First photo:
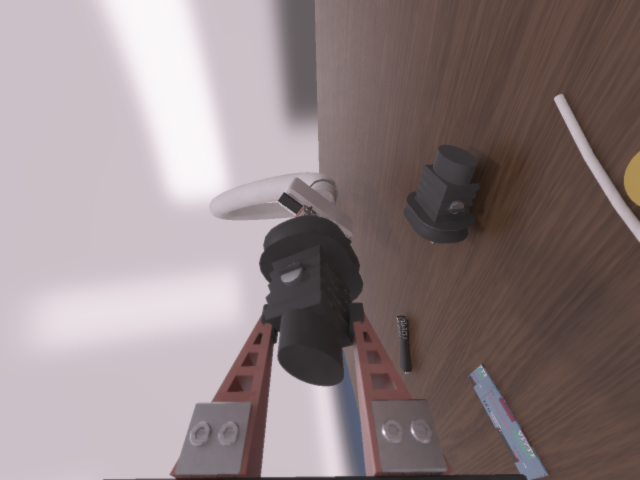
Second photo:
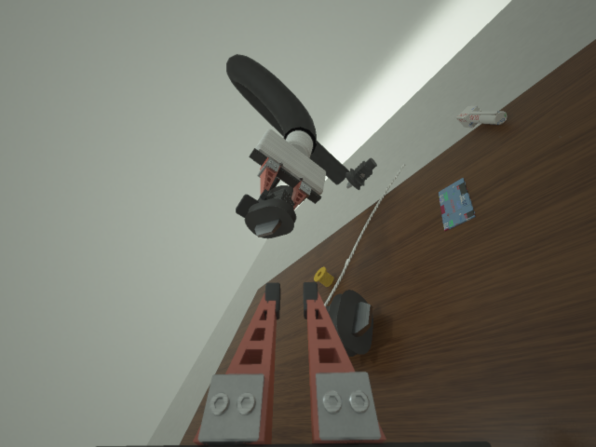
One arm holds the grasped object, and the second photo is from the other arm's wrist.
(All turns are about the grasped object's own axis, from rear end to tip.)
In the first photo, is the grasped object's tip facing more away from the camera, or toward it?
Away
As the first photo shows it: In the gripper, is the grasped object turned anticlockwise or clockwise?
Anticlockwise
